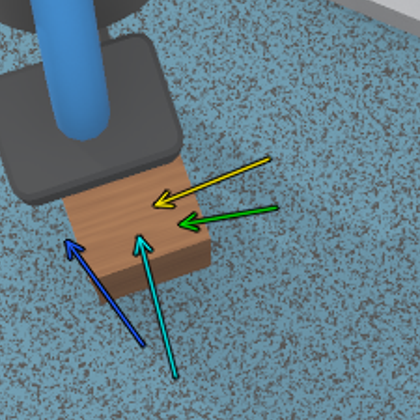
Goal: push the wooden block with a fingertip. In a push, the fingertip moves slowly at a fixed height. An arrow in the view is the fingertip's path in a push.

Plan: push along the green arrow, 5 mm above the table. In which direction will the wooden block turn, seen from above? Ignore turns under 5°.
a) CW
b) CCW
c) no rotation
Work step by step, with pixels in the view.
The push goes from (276, 207) to (181, 224).
In the view, it goes mostly left.
The center of mass is at (135, 220). Projected to the push's height, it's at (138, 232).
The push's line passes through the center of mass.
Pushing left, through the center of mass, slides it with almost no turn.
Answer: c
